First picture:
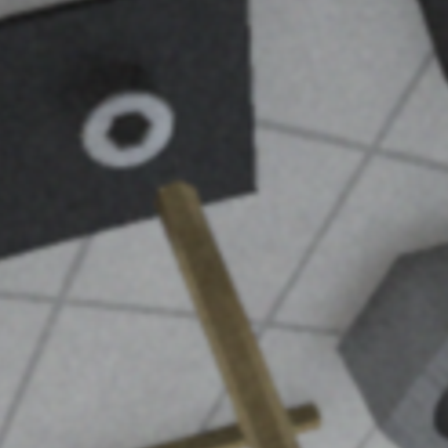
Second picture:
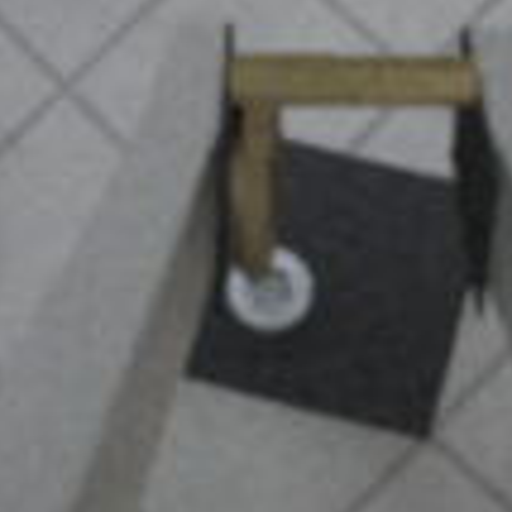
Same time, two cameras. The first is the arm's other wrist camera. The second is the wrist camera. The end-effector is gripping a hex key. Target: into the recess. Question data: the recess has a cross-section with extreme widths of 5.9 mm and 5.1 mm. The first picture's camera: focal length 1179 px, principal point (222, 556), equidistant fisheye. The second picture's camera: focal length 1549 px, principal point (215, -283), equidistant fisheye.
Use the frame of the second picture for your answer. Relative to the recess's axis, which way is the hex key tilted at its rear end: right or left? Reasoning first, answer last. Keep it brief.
Tip at (254, 265)
50 mm back along its center line: (257, 118)
If it were straight, that would be at (229, 224)
The difference has a component of 27.4 px right
At about 9.89 px/mm, that's 27.4 / 9.89 = 2.8 mm
Its rear end leans asin(2.8 / 50) = 3° that way, so its tip points left
Answer: Right
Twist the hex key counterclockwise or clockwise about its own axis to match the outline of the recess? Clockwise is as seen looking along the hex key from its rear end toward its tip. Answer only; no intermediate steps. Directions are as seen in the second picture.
Clockwise
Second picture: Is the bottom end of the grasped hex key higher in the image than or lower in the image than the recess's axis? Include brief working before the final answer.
Tip at (254, 265), recess at (269, 288)
Gap along the axis ≈ 12.1 mm
Pushed straight in, it lands at (258, 272)
Its miss has a component of 16.4 px up in the image
Scale that way ≈ 7.06 px/mm
Offset = 16.4 / 7.06 = 2.3 mm
Answer: Higher
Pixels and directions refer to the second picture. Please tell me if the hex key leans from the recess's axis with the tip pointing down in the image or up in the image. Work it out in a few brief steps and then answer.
Tip at (254, 265)
50 mm back along its center line: (257, 118)
If it were straight, that would be at (229, 224)
The difference has a component of 107.9 px up in the image
At about 9.67 px/mm, that's 107.9 / 9.67 = 11.2 mm
Its rear end leans asin(11.2 / 50) = 13° that way, so its tip points down in the image
Answer: Down
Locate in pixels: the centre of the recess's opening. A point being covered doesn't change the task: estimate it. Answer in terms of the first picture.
(129, 131)
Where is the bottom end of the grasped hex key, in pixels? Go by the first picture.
(172, 193)
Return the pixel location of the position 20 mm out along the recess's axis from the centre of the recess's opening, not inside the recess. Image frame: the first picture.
(173, 226)
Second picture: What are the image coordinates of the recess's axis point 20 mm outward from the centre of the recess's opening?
(262, 278)
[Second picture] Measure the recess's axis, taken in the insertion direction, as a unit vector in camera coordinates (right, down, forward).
[0.07, 0.42, 0.90]
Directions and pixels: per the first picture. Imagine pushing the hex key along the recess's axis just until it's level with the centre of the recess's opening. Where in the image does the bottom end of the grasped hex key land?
(146, 138)
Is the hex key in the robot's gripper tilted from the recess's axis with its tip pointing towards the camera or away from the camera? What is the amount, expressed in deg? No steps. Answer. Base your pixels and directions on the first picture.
Towards, 13 deg
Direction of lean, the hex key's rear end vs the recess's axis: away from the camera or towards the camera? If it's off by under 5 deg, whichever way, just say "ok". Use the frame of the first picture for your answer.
Away
